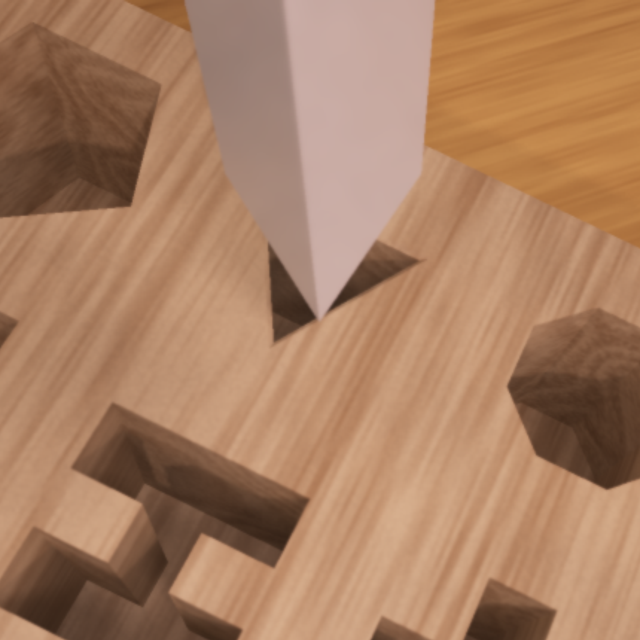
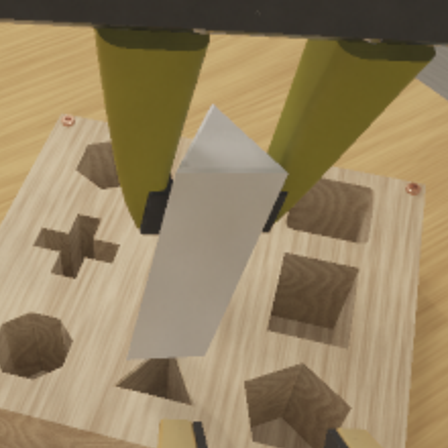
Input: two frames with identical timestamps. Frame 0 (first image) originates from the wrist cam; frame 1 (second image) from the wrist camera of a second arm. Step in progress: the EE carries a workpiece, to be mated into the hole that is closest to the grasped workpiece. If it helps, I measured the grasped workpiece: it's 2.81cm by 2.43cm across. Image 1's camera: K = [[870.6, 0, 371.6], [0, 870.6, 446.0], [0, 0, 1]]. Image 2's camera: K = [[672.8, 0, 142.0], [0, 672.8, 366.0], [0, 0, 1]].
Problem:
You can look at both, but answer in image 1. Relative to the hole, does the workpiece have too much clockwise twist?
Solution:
No.
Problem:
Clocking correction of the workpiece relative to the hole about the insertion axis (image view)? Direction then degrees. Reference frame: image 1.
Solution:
CW 25 deg
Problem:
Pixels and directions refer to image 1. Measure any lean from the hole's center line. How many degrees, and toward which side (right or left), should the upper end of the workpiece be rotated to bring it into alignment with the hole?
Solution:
8° to the right
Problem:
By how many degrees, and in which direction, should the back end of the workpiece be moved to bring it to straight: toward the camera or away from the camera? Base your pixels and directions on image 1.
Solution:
3°, toward the camera
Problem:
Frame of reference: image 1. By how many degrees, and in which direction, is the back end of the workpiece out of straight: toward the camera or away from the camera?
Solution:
3°, away from the camera
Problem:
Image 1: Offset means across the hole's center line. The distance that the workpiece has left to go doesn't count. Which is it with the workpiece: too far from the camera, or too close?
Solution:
Too close to the camera, 4.7 mm.
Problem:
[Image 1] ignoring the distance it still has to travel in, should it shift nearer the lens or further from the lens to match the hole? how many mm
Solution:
further from the lens, 4.7 mm
